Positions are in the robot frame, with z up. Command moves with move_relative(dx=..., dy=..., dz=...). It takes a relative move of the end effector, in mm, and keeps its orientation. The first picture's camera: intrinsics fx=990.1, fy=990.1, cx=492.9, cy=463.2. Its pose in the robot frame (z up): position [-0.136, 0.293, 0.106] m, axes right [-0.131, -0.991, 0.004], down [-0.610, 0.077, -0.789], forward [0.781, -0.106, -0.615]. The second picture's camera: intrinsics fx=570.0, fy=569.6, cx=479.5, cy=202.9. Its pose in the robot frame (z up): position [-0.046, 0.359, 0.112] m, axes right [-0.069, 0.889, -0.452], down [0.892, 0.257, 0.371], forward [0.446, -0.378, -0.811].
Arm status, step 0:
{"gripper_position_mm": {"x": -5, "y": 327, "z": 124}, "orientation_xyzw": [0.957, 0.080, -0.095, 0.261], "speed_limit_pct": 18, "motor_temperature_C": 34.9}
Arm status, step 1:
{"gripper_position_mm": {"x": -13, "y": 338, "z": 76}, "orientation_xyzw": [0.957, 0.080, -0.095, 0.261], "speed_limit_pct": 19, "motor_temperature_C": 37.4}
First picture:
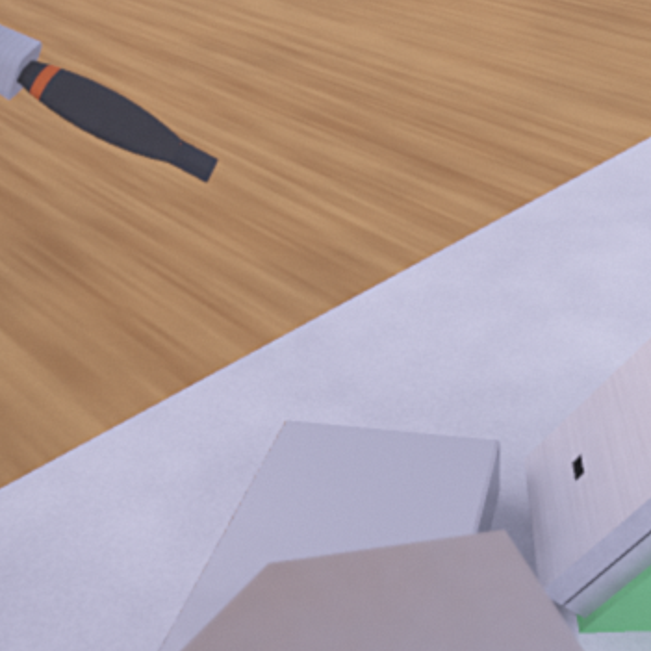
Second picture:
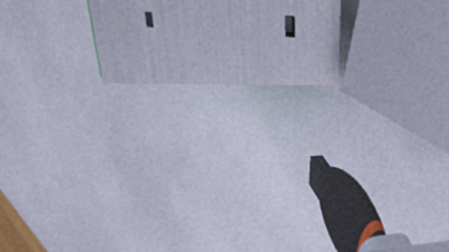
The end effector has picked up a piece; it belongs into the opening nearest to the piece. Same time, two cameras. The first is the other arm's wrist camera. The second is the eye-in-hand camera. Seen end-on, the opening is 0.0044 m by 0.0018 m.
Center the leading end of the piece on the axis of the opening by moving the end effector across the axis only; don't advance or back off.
move_relative(dx=-2, dy=3, dz=-4)
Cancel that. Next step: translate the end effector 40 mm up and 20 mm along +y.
move_relative(dx=0, dy=20, dz=40)
